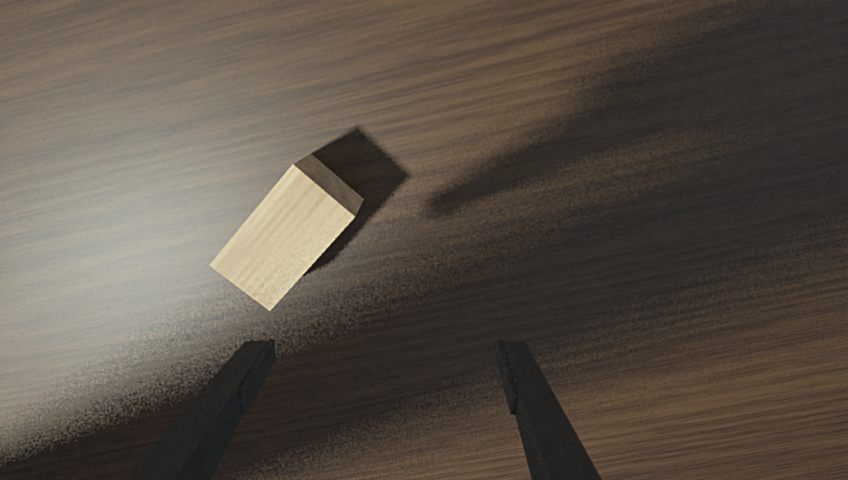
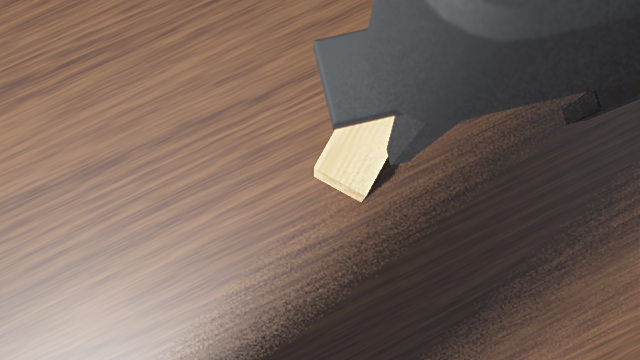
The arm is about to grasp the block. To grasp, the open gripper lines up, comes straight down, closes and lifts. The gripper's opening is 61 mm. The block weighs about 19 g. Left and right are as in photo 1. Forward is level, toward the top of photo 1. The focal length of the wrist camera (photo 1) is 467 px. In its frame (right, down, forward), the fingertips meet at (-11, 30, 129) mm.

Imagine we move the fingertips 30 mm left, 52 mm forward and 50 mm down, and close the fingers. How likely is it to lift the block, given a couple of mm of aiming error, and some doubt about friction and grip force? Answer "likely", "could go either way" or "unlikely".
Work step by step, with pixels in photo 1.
Open fingertips: (216, 137) and (394, 138)
Their height above the table: 15 mm
Way in: clear.
Between the pads: nothing. They close 4 mm to the side of it.
Answer: unlikely
